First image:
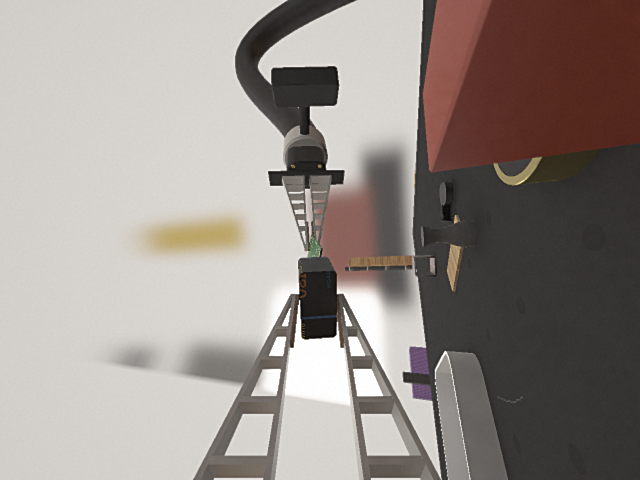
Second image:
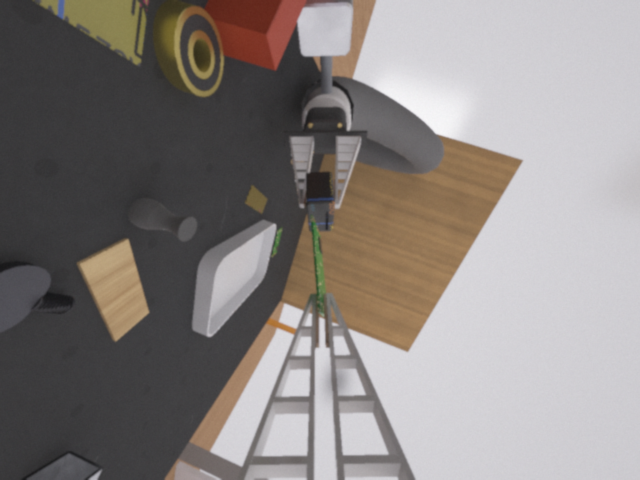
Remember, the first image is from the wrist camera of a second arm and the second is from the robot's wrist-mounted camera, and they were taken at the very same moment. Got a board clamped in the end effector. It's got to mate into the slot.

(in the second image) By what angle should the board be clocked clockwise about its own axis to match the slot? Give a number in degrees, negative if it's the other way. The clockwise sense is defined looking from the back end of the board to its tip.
10.7

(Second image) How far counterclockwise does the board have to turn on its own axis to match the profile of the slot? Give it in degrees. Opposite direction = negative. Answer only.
-10.7

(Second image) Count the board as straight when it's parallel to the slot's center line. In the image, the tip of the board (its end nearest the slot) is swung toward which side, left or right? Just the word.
left

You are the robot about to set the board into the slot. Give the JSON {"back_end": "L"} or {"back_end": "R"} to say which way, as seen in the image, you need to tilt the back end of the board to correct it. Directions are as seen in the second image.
{"back_end": "L"}

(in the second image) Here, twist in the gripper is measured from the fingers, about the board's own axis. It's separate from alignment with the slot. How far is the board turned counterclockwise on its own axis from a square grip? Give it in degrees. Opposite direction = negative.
10.7

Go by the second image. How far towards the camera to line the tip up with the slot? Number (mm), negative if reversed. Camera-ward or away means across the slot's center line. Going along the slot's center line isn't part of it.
-14

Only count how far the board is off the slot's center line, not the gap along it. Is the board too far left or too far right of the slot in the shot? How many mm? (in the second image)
Left, 9 mm
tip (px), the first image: (318, 266)
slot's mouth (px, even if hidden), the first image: (307, 290)
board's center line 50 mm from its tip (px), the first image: (311, 250)
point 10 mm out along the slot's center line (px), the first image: (306, 285)
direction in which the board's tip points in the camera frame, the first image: [0.13, 0.21, -0.97]
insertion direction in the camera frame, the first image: [0.09, 0.21, -0.97]
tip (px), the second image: (315, 224)
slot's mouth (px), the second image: (326, 221)
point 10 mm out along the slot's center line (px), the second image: (327, 231)
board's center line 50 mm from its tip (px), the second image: (321, 288)
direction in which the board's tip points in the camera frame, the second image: [-0.08, -0.88, 0.47]
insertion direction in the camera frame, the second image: [-0.04, -0.88, 0.47]
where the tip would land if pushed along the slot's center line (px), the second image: (314, 211)
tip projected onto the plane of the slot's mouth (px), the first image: (320, 271)
